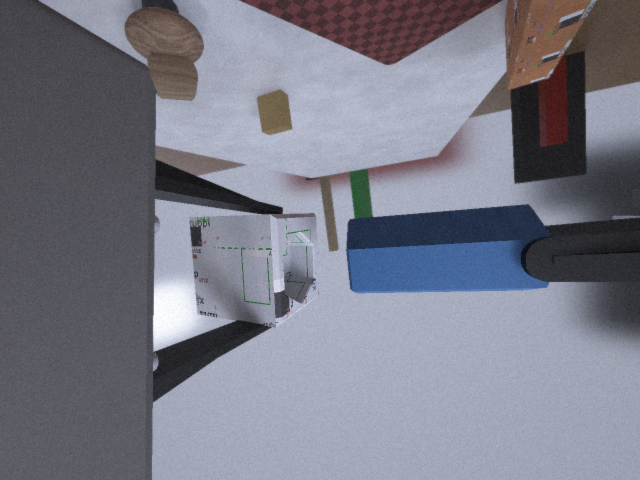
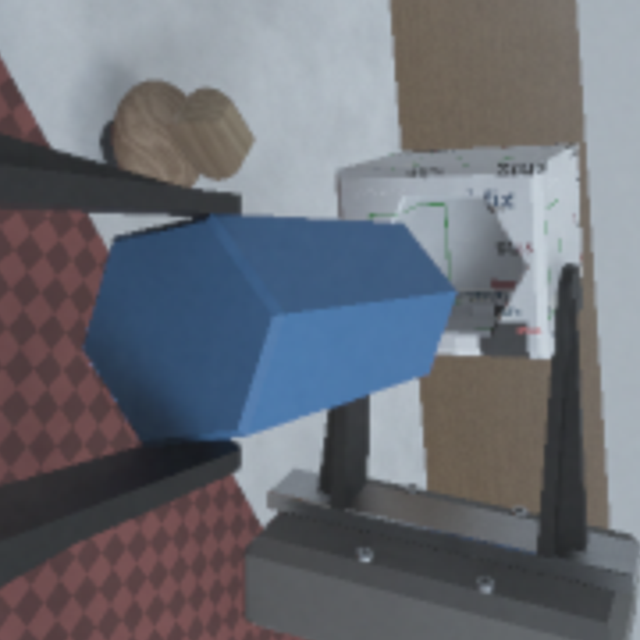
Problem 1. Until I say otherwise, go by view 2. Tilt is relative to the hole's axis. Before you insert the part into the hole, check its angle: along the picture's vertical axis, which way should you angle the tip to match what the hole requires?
Up

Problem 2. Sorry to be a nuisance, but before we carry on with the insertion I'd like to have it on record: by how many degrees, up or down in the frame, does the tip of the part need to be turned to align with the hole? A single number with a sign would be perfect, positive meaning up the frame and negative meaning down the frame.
+10.4°

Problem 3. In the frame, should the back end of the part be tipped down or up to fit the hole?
down

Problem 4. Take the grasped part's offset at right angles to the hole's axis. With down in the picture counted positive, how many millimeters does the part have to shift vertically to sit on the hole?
-3.2 mm

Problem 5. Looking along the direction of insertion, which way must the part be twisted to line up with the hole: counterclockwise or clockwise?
clockwise

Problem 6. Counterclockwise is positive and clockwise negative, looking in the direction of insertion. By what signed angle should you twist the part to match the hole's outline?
-10.5°

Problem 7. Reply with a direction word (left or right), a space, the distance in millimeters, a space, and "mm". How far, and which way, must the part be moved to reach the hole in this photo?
right 6.8 mm

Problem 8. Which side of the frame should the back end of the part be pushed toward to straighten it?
Right
